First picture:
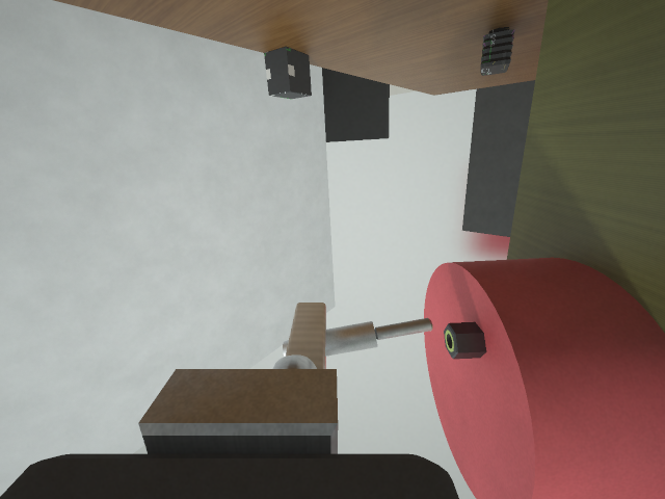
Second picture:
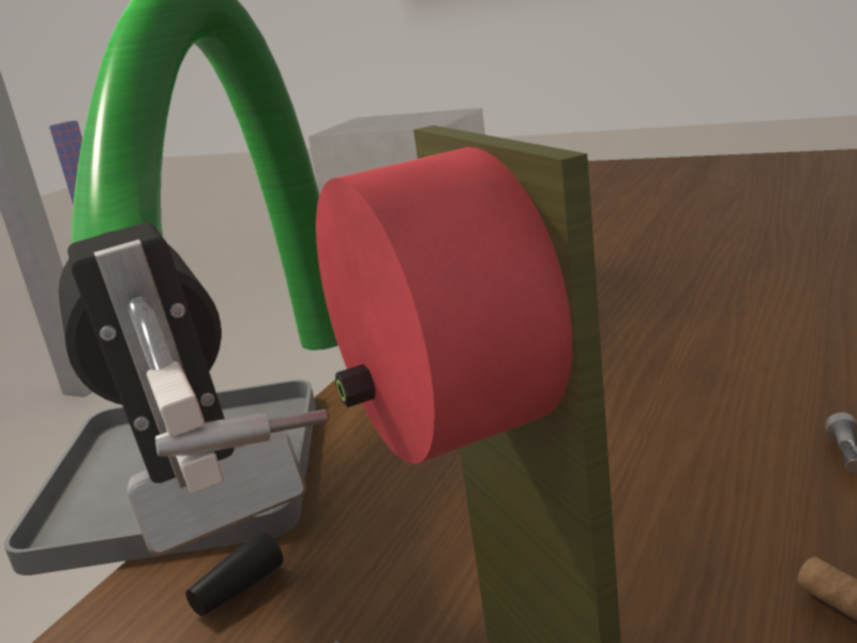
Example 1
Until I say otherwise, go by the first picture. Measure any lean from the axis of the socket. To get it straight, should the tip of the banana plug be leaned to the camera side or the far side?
Lean it 5.7° to the far side.
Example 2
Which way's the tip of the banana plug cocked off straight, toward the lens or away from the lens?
Toward
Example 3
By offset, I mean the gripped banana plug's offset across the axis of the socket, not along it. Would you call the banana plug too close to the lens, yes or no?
Yes
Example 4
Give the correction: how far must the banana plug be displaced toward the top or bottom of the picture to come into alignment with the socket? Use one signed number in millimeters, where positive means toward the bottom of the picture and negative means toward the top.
+5.3 mm
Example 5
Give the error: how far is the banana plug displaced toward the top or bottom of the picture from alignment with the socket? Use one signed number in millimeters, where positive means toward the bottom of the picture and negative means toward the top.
-5.3 mm
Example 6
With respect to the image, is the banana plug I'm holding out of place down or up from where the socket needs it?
up
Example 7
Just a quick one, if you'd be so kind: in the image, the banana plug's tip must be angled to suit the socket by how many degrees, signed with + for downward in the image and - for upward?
+7.2°
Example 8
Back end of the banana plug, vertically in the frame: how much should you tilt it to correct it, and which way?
7.2°, up
